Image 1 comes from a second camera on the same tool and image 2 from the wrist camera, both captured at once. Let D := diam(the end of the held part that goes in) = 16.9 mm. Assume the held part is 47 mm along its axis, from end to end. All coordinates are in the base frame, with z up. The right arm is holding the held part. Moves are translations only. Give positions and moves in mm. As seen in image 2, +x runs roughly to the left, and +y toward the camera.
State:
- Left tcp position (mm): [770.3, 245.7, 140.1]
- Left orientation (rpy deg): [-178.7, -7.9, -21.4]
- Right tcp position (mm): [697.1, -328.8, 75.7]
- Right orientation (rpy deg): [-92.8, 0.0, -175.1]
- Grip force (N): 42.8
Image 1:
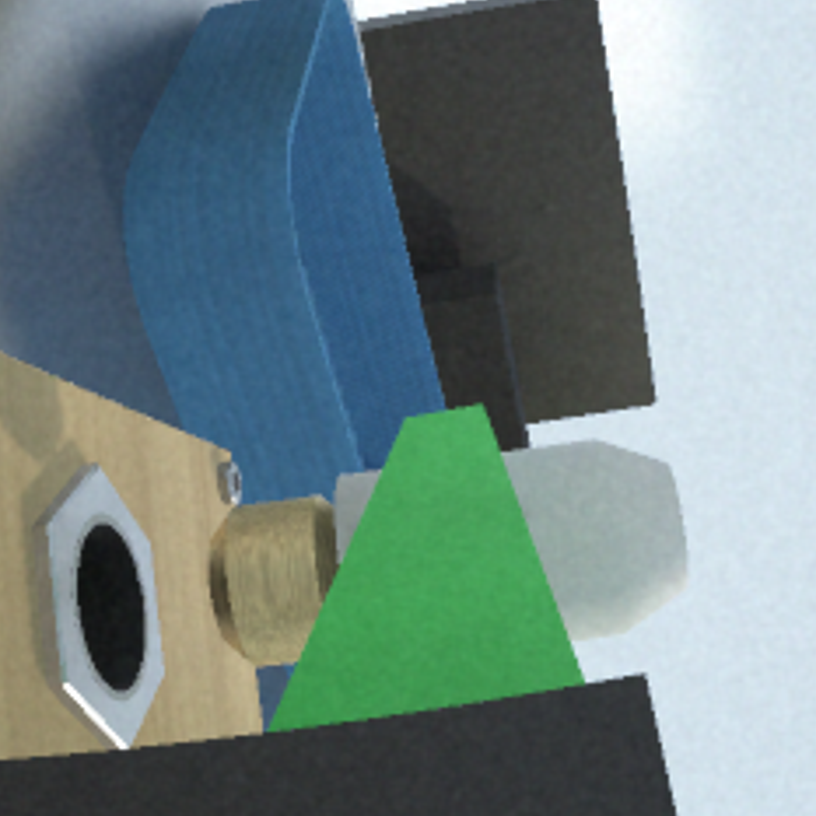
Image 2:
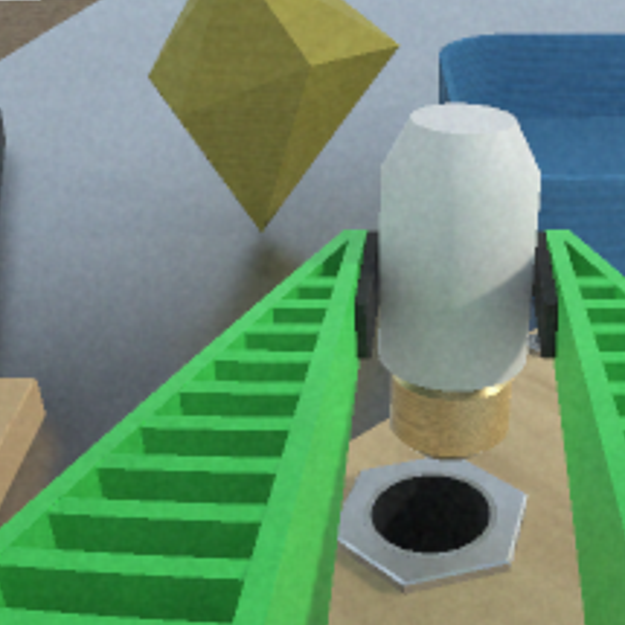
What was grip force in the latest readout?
42.8 N
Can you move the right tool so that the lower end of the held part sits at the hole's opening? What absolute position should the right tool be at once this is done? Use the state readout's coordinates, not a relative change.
[699.4, -324.3, 65.0]
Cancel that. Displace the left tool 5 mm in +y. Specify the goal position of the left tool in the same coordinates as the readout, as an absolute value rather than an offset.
[770.3, 250.7, 140.1]
